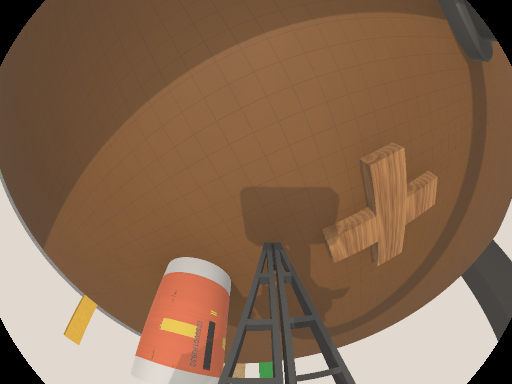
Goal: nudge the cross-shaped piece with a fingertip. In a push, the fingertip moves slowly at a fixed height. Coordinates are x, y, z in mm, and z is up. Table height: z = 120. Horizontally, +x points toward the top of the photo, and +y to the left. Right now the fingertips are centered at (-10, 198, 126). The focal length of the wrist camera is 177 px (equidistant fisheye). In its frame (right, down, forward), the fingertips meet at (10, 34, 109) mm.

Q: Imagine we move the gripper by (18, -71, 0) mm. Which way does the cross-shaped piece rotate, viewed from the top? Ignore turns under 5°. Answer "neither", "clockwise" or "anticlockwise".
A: neither

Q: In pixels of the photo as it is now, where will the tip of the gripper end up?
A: (376, 218)

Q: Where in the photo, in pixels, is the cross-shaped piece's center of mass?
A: (388, 216)

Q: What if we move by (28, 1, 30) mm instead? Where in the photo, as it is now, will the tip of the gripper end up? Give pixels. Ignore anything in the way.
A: (277, 249)

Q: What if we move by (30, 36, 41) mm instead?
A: (187, 263)
